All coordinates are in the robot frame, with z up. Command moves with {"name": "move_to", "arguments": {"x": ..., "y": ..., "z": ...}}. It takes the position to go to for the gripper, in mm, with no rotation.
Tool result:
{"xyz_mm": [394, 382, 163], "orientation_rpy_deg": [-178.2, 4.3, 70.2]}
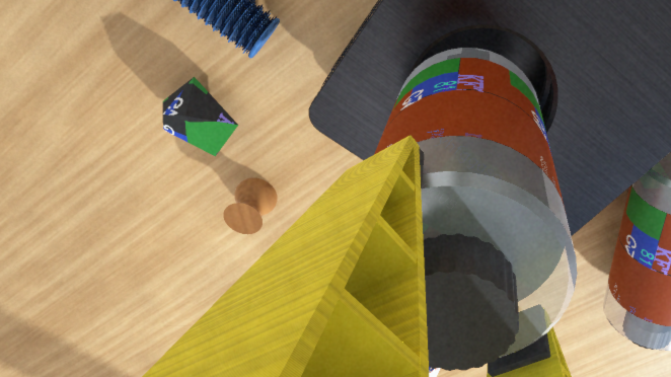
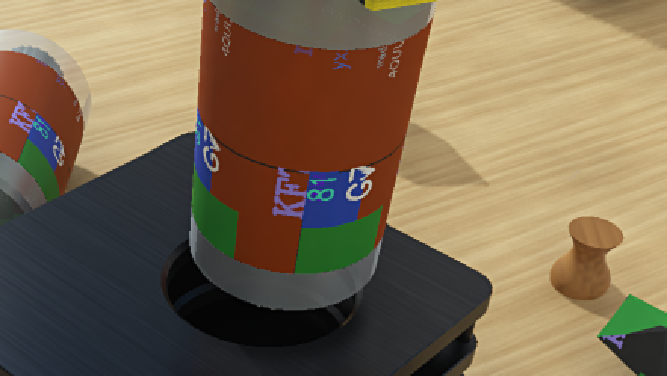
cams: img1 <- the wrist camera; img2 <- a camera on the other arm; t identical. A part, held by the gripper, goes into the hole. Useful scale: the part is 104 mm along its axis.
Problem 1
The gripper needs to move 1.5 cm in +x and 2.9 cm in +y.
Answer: {"name": "move_to", "arguments": {"x": 409, "y": 411, "z": 163}}
